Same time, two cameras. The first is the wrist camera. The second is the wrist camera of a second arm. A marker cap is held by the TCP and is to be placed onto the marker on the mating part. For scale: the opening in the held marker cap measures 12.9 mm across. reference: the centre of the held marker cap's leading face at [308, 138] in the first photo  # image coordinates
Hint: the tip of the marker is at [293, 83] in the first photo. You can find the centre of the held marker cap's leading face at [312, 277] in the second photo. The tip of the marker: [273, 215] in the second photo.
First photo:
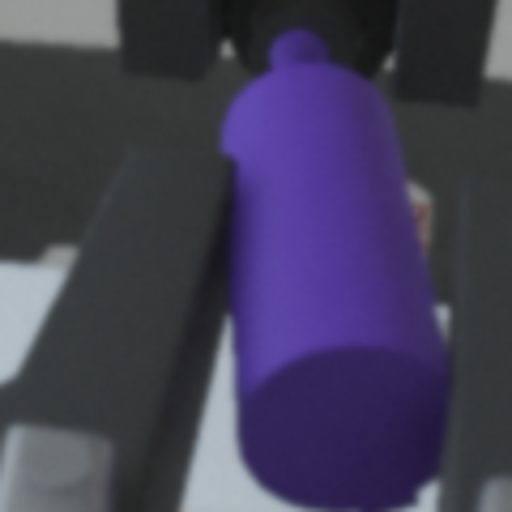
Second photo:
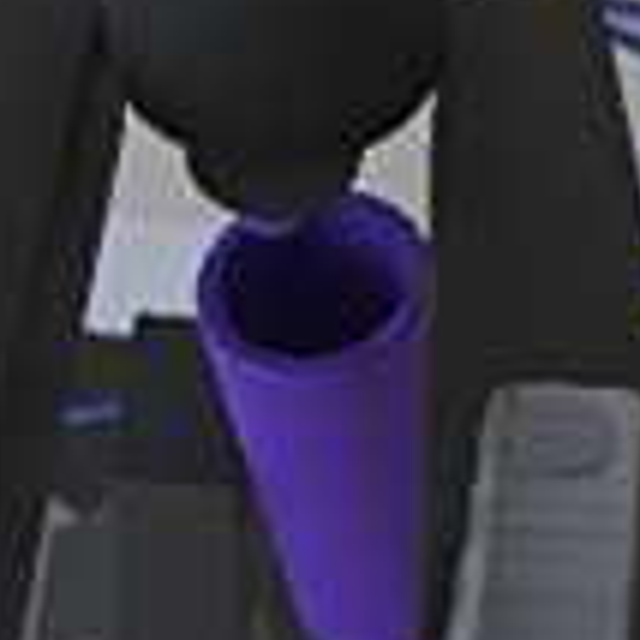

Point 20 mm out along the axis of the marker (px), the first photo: [264, 188]
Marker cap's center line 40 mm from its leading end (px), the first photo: [348, 423]
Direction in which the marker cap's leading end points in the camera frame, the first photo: [-0.11, -0.54, 0.83]
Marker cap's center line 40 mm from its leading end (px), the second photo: [390, 575]
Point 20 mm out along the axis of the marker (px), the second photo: [271, 398]
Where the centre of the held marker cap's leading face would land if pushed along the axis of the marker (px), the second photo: [315, 200]
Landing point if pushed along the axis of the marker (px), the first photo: [317, 99]

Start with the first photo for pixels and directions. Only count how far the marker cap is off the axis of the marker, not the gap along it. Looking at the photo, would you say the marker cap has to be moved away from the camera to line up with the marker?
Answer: No

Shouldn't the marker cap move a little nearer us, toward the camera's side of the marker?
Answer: Yes

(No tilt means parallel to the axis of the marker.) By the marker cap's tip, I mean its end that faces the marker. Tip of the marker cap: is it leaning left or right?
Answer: Left.
